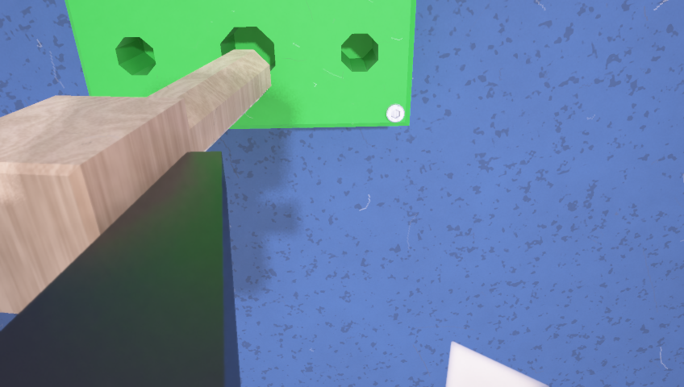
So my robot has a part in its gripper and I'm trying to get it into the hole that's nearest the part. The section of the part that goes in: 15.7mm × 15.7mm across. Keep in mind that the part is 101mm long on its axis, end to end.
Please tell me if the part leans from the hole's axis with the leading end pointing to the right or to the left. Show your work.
Leading end at (247, 74)
50 mm back along its center line: (181, 123)
If it were straight, that would be at (212, 122)
The difference has a component of 31.4 px to the left
At about 4.46 px/mm, that's 31.4 / 4.46 = 7.0 mm
Its back end leans asin(7.0 / 50) = 8° that way, so its leading end points to the right
Answer: right
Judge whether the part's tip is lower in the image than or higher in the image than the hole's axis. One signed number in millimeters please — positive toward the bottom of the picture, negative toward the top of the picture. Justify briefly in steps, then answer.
Leading end at (247, 74), hole at (248, 54)
Gap along the axis ≈ 2.5 mm
Pushed straight in, it lands at (248, 72)
Its miss has a component of 18.0 px toward the bottom of the picture
Scale that way ≈ 3.16 px/mm
Offset = 18.0 / 3.16 = 5.7 mm
Answer: 5.7
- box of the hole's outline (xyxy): [220, 26, 275, 81]
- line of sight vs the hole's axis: 14°
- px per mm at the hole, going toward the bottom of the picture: 3.2
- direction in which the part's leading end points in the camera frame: [0.12, -0.45, 0.89]
